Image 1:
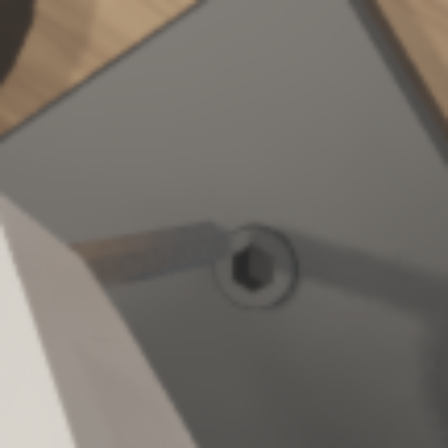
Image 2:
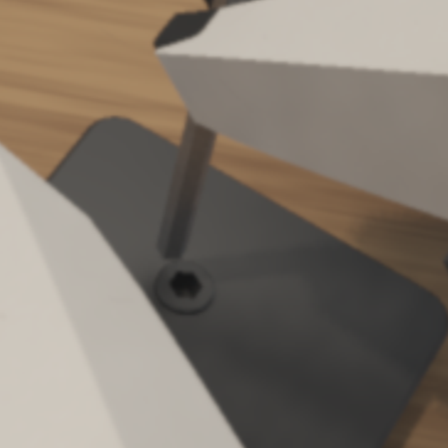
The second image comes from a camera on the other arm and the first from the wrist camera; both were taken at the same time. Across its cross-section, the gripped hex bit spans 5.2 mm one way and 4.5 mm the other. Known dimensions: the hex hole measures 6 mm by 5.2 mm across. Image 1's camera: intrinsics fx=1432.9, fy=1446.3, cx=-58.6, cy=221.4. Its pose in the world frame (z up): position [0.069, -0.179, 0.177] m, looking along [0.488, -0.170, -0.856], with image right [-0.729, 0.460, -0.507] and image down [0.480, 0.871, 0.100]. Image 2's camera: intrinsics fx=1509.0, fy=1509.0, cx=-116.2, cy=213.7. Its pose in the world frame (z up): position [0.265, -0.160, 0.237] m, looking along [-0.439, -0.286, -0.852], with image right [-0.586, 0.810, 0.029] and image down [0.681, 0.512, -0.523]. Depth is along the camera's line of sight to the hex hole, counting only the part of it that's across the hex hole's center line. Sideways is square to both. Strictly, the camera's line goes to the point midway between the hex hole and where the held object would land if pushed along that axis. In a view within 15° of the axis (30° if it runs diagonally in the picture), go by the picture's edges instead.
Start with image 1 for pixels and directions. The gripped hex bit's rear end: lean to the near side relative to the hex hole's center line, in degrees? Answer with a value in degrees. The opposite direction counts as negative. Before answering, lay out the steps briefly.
If it were straight, the gripped hex bit would be seen about 21° from end-on
It's seen about 24° from end-on
Its rear end leans 24 - 21 = 3° to the far side, so its tip points to the near side
Answer: -3

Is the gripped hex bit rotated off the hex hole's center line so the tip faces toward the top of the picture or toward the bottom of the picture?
down

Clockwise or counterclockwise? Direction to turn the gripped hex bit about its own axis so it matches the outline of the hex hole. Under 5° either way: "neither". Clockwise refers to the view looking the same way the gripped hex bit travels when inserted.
neither
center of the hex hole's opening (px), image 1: (252, 268)
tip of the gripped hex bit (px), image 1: (212, 242)
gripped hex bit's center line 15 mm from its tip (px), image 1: (157, 253)
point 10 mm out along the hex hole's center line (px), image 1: (224, 279)
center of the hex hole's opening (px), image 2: (185, 284)
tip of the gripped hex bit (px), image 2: (170, 249)
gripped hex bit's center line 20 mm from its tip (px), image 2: (187, 185)
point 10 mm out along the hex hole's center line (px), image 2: (197, 255)
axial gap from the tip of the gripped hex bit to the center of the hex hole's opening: 7.5 mm
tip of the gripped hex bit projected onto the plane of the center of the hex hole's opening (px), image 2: (162, 271)
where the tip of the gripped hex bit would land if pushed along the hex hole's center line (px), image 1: (233, 235)
